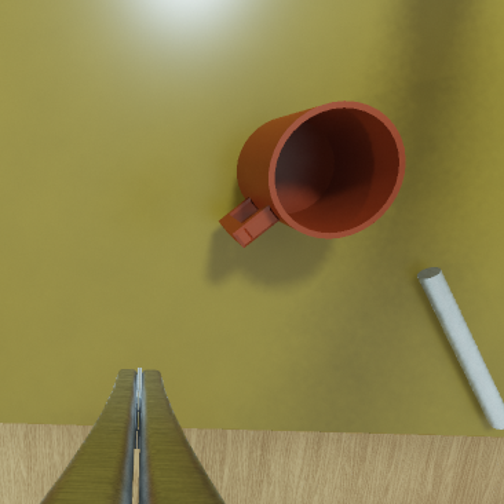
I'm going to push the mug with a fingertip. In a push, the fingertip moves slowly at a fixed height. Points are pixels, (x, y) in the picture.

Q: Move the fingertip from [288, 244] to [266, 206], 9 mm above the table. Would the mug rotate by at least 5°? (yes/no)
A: yes
